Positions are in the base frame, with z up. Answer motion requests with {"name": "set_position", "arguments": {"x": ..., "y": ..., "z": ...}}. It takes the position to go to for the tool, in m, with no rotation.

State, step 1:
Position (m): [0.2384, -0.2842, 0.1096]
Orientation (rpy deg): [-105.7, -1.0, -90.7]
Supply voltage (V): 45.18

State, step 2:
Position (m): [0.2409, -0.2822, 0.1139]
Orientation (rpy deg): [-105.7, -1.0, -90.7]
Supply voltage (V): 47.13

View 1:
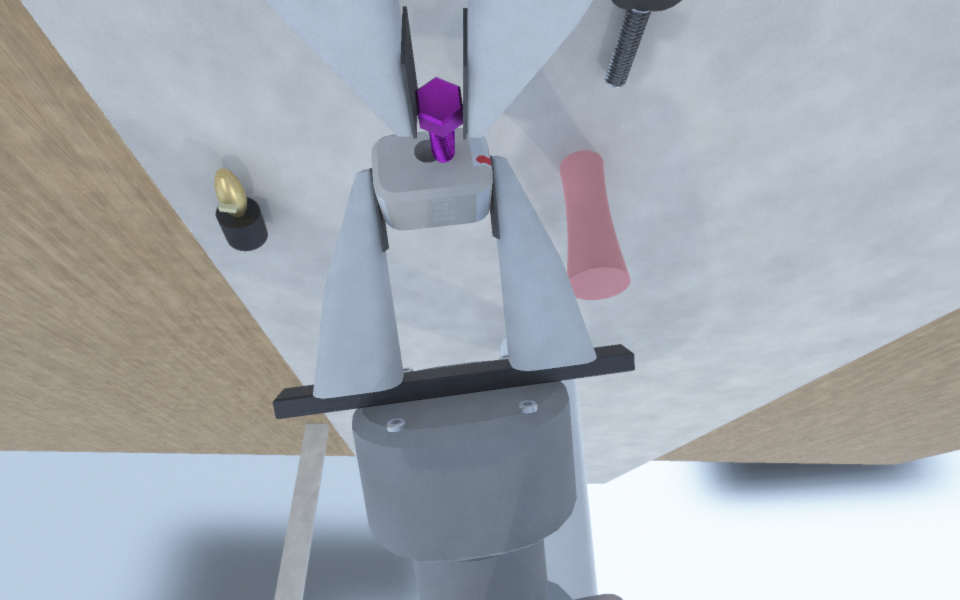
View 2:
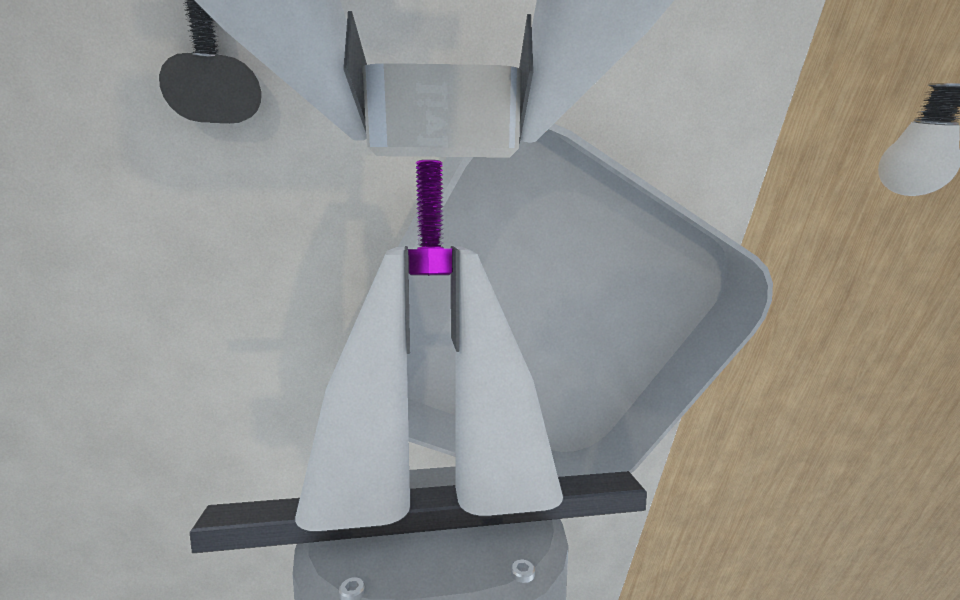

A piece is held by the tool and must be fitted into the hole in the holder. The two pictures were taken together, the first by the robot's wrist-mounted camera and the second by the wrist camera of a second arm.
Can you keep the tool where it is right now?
{"name": "set_position", "arguments": {"x": 0.2409, "y": -0.2822, "z": 0.1139}}
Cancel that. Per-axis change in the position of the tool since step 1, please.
[0.0025, 0.0020, 0.0043]
